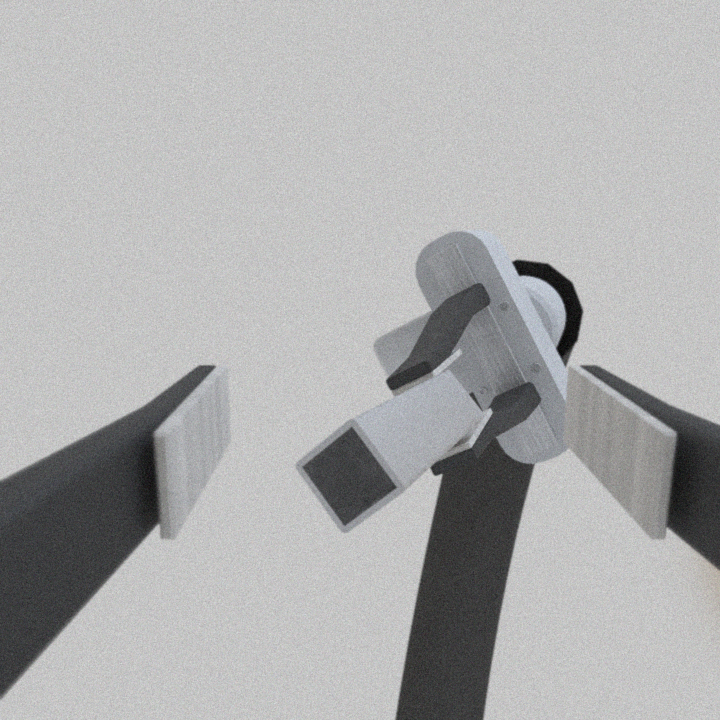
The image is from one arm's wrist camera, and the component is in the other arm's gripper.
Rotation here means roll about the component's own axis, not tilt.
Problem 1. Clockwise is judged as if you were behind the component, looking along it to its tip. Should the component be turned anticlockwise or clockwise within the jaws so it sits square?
Anticlockwise

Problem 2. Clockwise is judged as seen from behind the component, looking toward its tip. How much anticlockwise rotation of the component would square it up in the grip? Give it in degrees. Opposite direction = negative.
13
